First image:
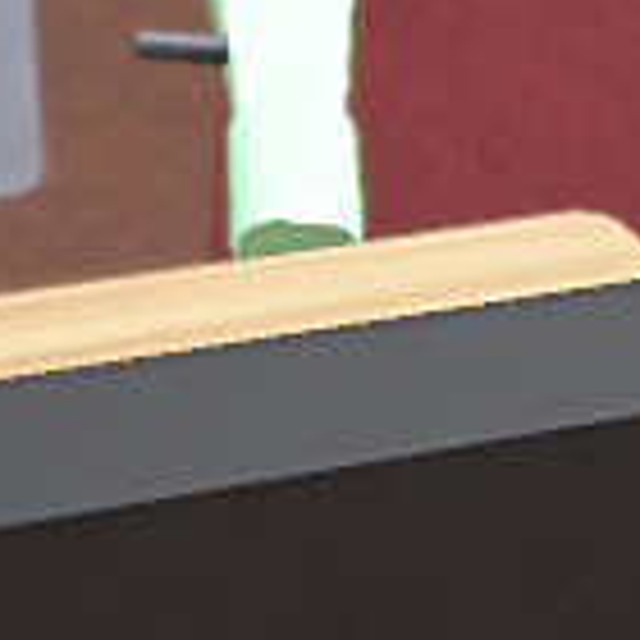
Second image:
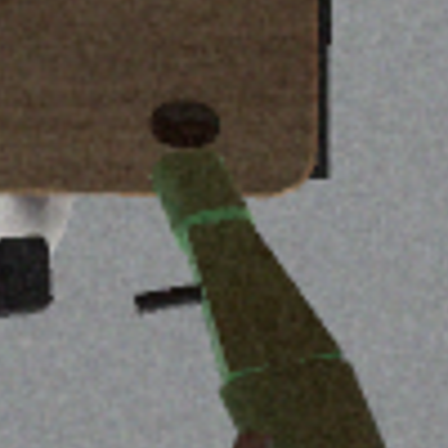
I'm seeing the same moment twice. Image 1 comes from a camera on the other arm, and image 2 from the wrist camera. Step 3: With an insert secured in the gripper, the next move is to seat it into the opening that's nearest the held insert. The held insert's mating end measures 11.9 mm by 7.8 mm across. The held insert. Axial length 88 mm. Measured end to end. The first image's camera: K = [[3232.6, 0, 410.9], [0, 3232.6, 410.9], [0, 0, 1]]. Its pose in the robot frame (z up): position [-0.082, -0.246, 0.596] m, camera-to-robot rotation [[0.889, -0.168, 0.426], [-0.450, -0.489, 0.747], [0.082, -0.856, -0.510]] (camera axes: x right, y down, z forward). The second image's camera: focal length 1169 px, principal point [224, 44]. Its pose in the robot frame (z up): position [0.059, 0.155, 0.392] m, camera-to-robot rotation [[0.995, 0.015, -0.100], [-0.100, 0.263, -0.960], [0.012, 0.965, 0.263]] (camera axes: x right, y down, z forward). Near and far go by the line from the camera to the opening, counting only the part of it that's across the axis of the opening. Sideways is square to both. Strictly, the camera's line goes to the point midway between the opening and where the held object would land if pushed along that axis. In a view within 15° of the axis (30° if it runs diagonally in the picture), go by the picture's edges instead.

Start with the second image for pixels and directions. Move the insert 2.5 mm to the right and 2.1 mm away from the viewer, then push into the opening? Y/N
No. That move goes the wrong way. Tilt the insert's rear end 22.5 degrees to the left and 5.8 degrees toward the viewer, pivoting on its tip. Move the insert 2.5 mm to the left and 2.1 mm away from the viewer. Then slide it straight in.
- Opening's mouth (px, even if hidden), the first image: [387, 383]
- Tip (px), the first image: [297, 253]
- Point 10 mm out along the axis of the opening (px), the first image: [338, 326]
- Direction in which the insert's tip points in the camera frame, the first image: [0.07, 0.68, -0.73]
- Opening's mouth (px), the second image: [184, 124]
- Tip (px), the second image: [186, 170]
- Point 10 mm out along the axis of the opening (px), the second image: [178, 143]
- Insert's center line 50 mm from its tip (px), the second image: [289, 387]
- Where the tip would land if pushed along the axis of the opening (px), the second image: [201, 117]
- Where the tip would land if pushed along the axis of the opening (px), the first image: [417, 391]
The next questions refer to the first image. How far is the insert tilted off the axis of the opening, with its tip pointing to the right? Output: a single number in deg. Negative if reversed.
-22.9
